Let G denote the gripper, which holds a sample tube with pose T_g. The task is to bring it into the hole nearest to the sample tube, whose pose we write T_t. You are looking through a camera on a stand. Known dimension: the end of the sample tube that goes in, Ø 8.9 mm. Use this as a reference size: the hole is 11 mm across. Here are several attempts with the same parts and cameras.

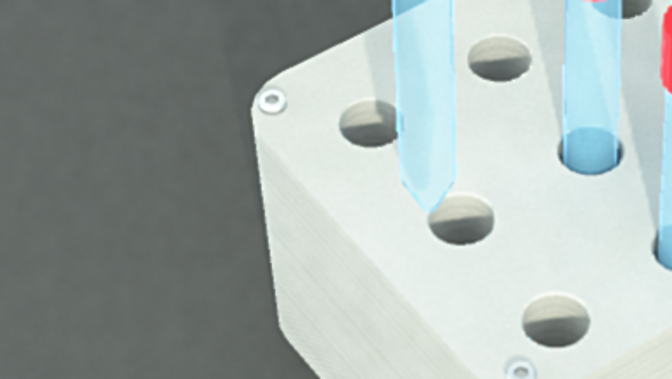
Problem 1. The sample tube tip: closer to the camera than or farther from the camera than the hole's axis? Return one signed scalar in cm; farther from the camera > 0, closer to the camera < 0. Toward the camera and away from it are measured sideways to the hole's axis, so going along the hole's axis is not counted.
-0.18

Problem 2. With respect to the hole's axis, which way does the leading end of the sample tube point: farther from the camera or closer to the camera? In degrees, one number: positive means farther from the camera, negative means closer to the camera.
0

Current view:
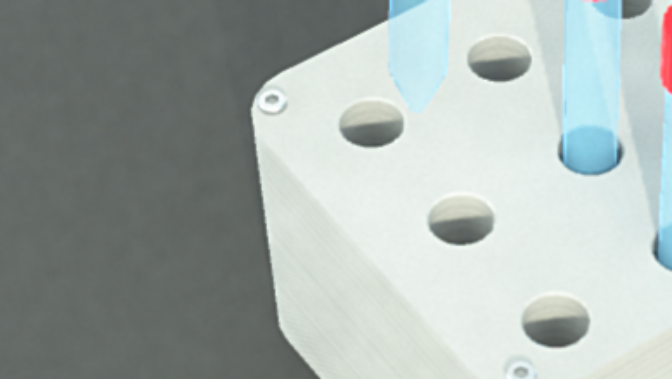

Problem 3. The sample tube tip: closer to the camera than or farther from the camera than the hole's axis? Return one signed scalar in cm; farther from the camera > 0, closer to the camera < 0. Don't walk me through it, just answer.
-0.18

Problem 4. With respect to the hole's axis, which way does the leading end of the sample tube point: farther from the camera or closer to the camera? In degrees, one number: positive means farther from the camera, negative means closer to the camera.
-5
